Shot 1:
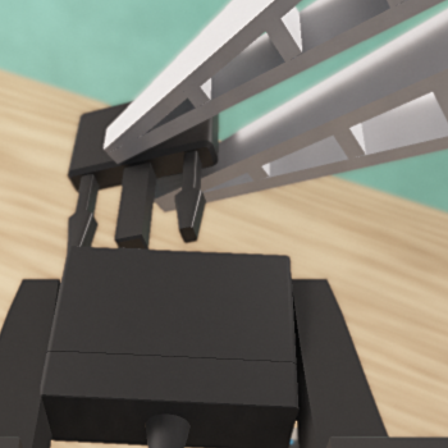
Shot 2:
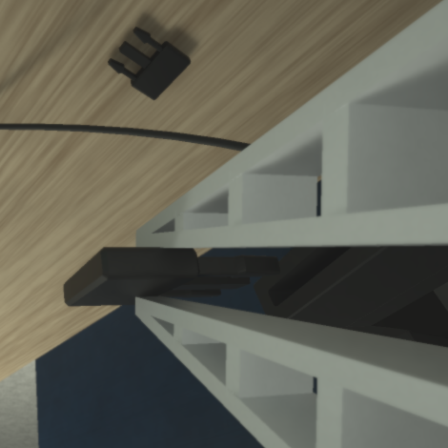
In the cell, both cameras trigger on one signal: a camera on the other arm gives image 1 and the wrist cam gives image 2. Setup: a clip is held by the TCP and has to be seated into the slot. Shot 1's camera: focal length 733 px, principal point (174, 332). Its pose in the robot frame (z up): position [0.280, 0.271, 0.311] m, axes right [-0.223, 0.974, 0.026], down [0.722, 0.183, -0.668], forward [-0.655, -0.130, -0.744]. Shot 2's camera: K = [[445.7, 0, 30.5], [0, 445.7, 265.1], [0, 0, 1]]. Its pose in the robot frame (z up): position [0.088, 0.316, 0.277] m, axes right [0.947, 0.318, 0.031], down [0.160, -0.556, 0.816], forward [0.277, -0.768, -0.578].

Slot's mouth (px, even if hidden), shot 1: (178, 276)
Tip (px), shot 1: (131, 246)
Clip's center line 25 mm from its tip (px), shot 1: (141, 163)
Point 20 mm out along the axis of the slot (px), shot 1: (183, 202)
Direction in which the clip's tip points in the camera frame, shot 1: [-0.06, 0.80, -0.60]
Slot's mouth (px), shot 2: (308, 268)
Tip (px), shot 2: (243, 278)
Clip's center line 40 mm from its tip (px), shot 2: (99, 280)
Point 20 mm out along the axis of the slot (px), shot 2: (235, 269)
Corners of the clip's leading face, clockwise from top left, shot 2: (213, 282), (277, 255), (280, 273), (215, 296)
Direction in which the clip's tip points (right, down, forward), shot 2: [0.98, -0.01, 0.19]
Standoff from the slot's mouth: 10.5 mm
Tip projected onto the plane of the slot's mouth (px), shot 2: (277, 278)
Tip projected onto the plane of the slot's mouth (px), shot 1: (126, 286)
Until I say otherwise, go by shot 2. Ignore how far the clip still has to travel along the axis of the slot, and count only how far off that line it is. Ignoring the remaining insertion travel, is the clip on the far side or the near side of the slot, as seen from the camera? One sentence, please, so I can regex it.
It is on the far side.
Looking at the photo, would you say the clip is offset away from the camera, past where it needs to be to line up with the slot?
Yes
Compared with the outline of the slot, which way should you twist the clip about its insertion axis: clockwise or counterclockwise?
Twist it counterclockwise.
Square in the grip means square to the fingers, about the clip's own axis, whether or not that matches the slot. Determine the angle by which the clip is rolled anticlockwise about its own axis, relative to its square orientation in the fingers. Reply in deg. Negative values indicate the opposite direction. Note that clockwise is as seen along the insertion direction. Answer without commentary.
18
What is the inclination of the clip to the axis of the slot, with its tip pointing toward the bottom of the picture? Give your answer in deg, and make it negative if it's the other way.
0
